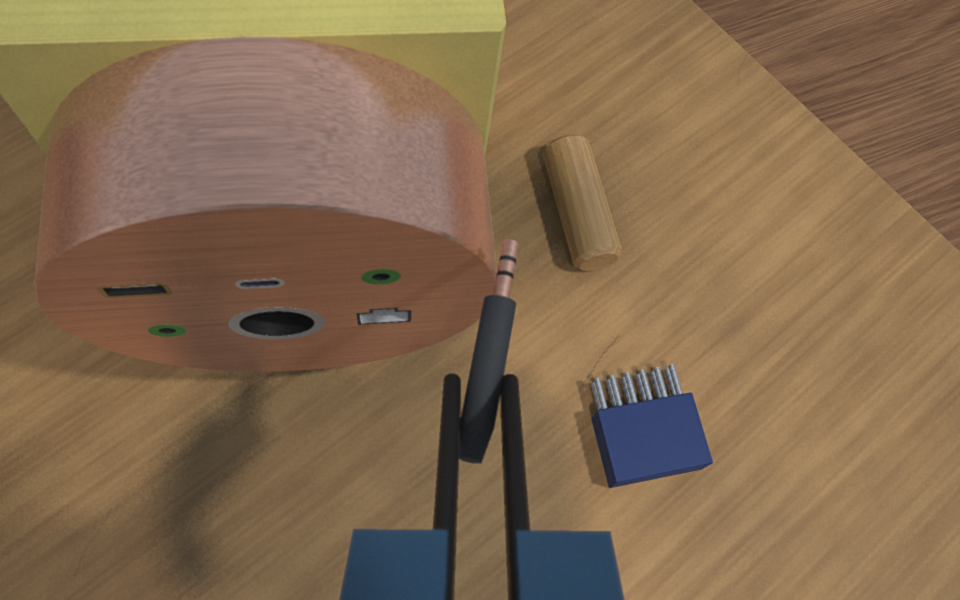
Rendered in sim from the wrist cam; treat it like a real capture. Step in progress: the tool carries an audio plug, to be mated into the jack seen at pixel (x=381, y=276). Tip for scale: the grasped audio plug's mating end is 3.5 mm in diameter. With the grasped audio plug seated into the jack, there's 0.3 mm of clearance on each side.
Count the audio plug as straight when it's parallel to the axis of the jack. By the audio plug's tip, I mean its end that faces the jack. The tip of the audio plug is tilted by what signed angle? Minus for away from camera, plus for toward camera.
-2°
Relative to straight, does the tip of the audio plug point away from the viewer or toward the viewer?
away
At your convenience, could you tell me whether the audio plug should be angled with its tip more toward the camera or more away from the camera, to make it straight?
Toward
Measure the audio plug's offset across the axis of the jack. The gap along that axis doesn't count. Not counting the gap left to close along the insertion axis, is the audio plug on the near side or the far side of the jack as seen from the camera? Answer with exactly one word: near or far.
near
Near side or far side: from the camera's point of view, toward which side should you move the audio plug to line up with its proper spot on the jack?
Far side
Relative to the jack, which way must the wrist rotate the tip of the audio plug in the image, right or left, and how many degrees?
Left, 16 degrees
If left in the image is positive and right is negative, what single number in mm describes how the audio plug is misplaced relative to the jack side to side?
-28.8 mm
